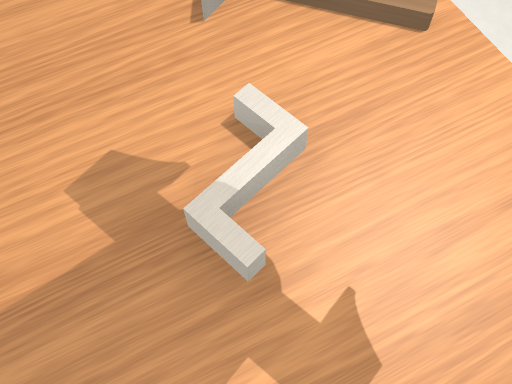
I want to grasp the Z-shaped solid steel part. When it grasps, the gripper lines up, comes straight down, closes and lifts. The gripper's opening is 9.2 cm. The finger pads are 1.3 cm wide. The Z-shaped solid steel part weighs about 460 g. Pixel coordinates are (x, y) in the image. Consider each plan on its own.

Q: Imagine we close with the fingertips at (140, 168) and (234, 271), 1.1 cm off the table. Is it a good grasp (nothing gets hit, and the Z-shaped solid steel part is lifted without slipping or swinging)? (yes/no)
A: no

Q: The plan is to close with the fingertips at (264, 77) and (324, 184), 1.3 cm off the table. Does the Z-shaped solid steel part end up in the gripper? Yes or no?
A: No

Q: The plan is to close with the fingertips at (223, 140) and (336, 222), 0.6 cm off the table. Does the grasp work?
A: Yes
